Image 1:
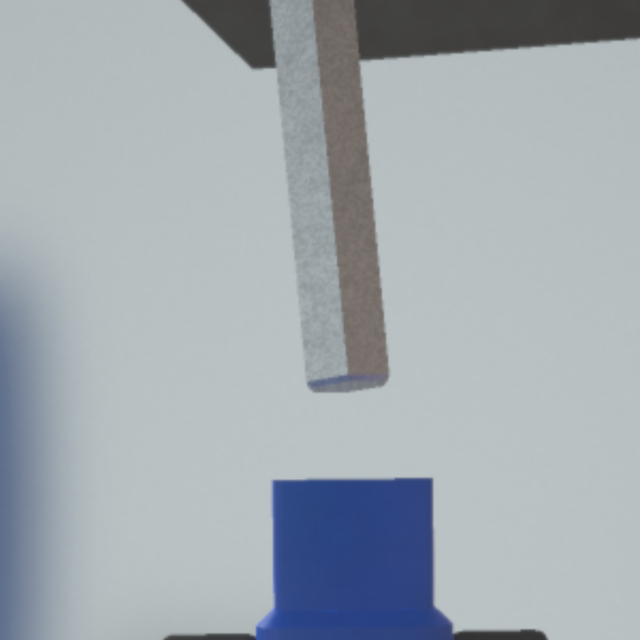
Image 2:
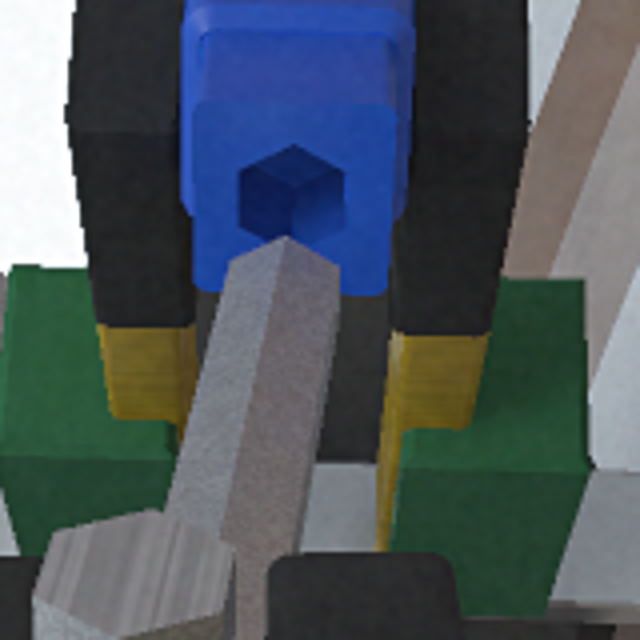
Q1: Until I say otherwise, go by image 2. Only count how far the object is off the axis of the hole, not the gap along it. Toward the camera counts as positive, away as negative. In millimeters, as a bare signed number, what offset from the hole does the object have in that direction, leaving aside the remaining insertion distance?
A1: -2.0
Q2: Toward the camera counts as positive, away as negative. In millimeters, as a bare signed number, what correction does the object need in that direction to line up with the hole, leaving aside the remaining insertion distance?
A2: 2.0
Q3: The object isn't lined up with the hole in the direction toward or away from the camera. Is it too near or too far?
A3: Too far
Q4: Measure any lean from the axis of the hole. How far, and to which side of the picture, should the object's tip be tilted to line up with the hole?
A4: 5° to the left
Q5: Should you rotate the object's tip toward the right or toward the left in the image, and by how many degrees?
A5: Toward the left, 5°
